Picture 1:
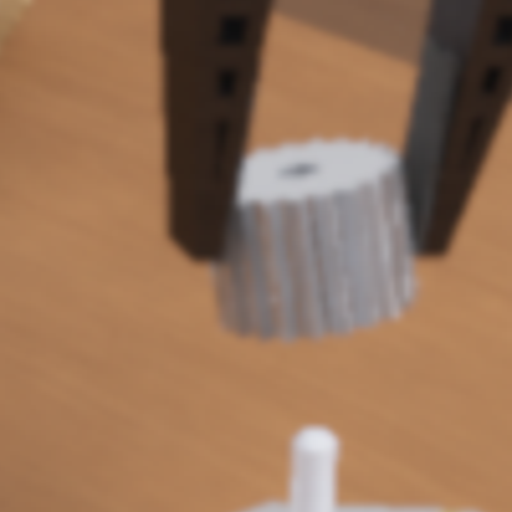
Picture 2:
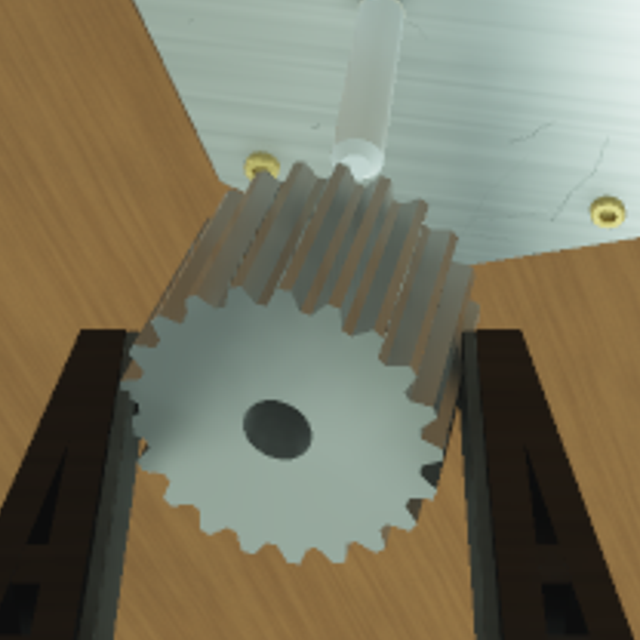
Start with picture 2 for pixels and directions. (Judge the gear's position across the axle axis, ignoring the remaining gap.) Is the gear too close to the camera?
Yes.

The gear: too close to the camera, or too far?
Too close

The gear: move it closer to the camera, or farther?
Farther

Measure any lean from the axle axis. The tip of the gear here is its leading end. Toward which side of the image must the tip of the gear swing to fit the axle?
Left

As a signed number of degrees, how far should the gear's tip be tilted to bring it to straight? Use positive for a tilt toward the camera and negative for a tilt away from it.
+9°

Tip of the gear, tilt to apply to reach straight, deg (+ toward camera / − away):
9°
